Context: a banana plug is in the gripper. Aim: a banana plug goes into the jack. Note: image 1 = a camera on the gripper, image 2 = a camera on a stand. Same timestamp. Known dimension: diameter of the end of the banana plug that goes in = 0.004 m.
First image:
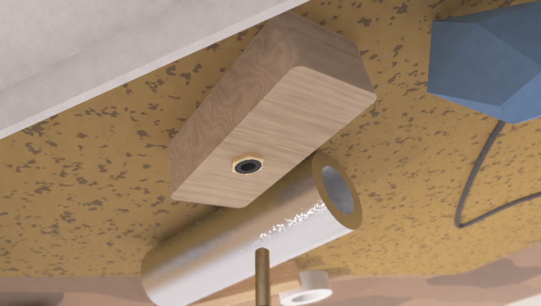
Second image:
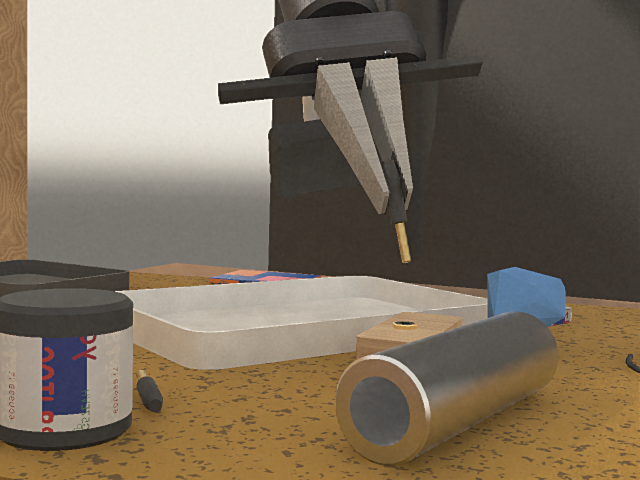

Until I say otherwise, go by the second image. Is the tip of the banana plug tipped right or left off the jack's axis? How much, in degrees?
13° right

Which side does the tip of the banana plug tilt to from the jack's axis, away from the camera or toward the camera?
Toward

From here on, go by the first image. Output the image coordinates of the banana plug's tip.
(262, 250)

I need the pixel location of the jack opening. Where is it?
(248, 166)

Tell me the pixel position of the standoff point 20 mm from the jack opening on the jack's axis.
(258, 227)

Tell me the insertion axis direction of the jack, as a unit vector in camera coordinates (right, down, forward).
[-0.18, -0.84, 0.52]

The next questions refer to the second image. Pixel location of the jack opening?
(404, 323)

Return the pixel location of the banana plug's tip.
(406, 262)

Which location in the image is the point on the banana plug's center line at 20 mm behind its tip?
(398, 217)

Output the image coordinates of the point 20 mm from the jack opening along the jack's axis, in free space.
(406, 277)

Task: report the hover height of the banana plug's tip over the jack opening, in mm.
26.8

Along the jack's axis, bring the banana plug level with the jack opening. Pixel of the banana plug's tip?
(404, 323)

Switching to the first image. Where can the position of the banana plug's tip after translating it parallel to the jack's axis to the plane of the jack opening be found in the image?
(247, 167)

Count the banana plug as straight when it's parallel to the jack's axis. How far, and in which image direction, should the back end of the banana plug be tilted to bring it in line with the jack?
7° to the right

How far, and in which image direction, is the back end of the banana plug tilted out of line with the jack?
7° to the left
